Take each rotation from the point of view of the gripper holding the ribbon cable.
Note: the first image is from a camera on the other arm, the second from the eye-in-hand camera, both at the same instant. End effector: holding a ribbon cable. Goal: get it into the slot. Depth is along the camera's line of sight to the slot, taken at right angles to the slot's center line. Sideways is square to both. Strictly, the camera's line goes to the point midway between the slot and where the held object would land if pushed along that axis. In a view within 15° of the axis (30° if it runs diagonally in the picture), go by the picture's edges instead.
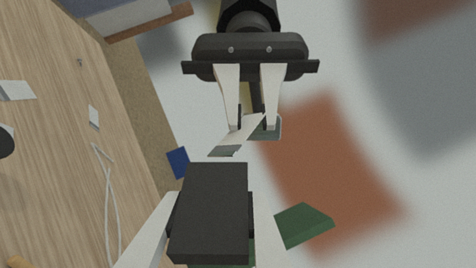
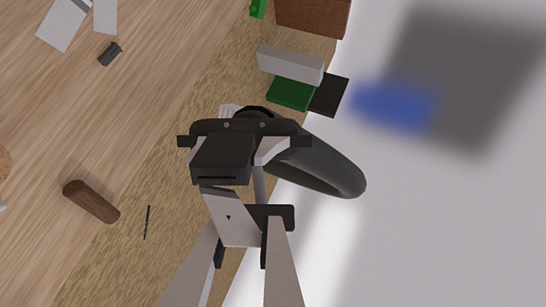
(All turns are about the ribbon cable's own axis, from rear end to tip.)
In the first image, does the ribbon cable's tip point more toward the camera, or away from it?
Toward

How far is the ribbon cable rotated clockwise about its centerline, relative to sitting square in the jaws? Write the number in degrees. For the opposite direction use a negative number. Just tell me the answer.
28
